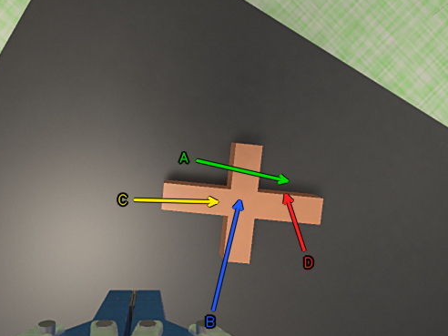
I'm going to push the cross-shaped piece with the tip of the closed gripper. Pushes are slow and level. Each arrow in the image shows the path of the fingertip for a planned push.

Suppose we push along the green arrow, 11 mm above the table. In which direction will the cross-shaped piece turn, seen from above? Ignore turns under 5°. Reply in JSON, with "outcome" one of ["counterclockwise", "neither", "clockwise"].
{"outcome": "clockwise"}
